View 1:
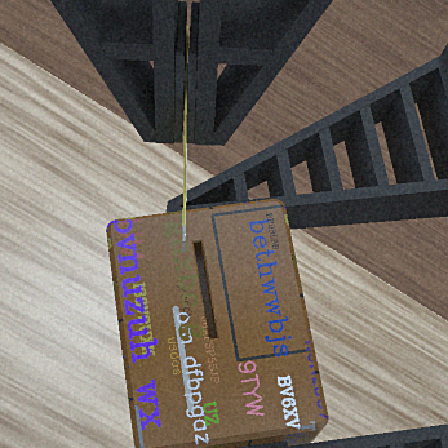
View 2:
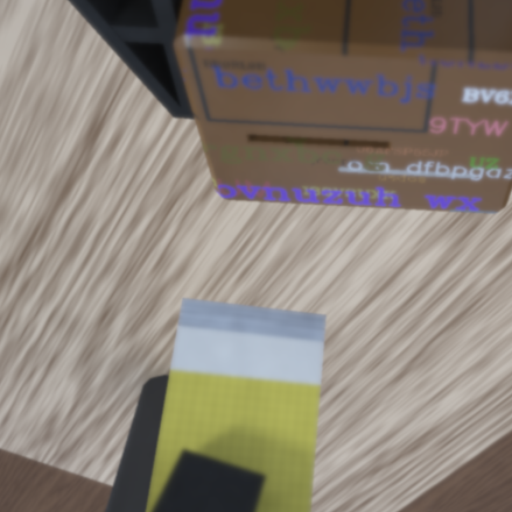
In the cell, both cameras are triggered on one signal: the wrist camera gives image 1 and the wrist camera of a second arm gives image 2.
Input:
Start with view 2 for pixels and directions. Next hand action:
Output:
Roll the gripped flat cable 9° anticlockwise, as seen from its rear end. Shift the gripped flat cable 6.3 mm to the right and 4.0 mm nearer to the camera. Then guide it straight in.
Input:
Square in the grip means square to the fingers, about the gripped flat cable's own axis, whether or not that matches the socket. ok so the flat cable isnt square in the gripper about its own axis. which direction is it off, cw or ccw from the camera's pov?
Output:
ccw
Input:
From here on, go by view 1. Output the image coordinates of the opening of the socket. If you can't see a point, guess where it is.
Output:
[205, 288]
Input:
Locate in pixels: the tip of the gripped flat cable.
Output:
[184, 199]
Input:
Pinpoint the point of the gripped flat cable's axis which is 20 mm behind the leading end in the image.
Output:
[185, 135]
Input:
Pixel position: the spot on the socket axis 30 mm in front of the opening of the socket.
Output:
[210, 221]
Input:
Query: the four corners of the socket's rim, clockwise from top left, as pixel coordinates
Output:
[193, 242], [201, 240], [217, 337], [209, 338]
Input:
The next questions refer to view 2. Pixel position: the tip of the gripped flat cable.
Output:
[255, 307]
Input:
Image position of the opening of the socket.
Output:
[319, 142]
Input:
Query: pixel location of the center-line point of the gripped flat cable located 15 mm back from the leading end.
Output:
[242, 414]
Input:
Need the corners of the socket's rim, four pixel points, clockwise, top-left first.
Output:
[248, 135], [389, 142], [388, 149], [250, 142]
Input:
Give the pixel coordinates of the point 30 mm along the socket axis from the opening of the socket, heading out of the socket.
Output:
[301, 331]
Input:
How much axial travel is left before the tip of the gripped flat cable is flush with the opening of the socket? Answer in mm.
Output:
25.5 mm
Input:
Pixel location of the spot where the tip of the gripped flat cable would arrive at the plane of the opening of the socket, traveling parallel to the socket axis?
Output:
[274, 153]
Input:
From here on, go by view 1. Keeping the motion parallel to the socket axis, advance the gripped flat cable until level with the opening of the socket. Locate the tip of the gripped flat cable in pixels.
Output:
[184, 259]
